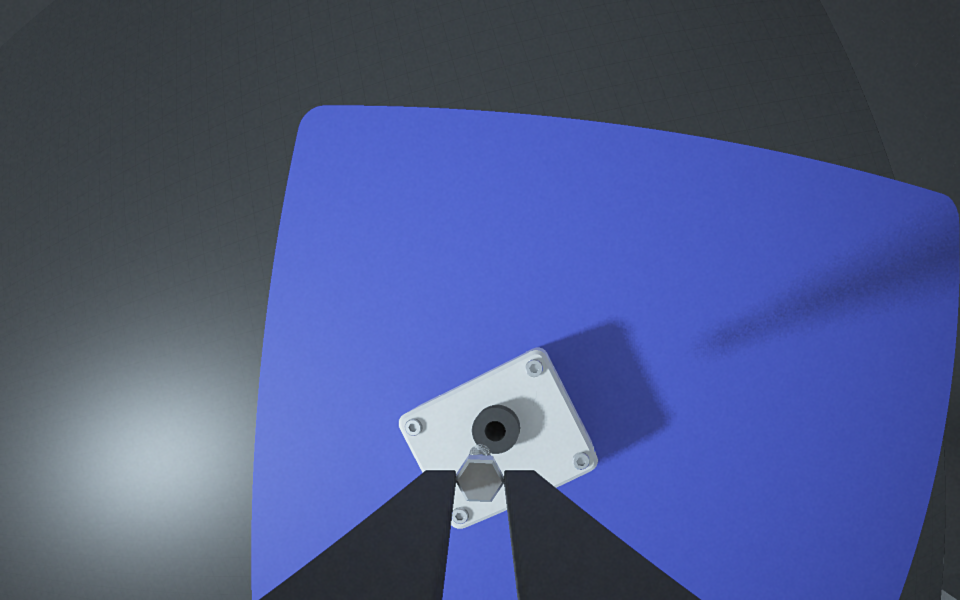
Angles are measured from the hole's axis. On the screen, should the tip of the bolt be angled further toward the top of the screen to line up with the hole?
Yes

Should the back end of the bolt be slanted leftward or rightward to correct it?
It should be slanted leftward.

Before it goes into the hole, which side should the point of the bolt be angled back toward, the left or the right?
It should be angled back toward the right.

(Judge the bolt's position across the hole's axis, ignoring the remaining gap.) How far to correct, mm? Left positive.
-1 mm

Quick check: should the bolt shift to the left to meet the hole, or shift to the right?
It should shift to the right.

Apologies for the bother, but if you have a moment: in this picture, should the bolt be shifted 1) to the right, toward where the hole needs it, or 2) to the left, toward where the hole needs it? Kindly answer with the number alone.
1
